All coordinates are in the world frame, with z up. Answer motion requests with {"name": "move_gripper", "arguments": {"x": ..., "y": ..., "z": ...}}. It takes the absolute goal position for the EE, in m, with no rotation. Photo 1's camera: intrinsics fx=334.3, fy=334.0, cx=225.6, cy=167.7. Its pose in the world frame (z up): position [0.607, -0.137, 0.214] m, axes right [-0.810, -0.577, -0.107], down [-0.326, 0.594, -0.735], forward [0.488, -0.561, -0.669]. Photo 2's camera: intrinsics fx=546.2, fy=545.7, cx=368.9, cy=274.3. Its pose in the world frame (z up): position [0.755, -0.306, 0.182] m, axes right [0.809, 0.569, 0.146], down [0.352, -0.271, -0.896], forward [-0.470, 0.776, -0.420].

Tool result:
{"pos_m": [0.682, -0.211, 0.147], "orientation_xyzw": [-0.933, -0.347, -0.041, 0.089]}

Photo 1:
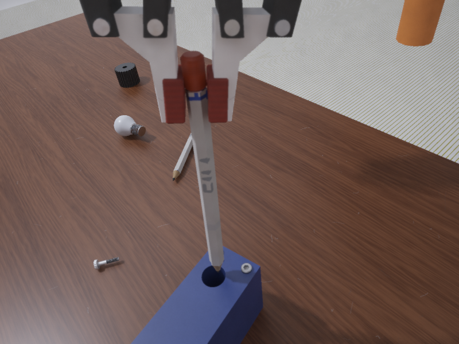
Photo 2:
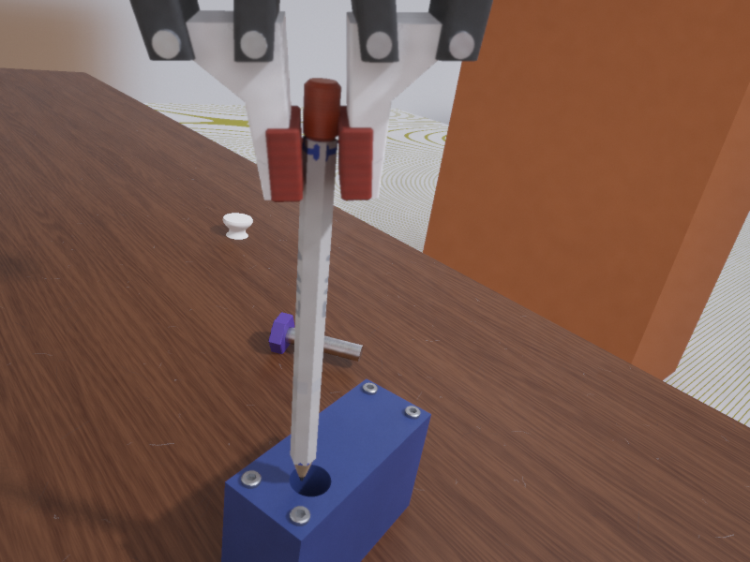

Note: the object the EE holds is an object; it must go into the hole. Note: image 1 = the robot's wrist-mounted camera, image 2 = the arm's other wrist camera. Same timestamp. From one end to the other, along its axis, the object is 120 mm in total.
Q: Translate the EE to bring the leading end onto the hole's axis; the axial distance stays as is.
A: {"name": "move_gripper", "arguments": {"x": 0.683, "y": -0.208, "z": 0.147}}

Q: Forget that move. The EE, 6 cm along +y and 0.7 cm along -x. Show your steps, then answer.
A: Now at [0.682, -0.211, 0.147]
Move by [-0.007, 0.060, 0.000]
x: 0.682 - 0.007 = 0.675
y: -0.211 + 0.060 = -0.151
z: 0.147 + 0.000 = 0.147
=> {"name": "move_gripper", "arguments": {"x": 0.675, "y": -0.151, "z": 0.147}}
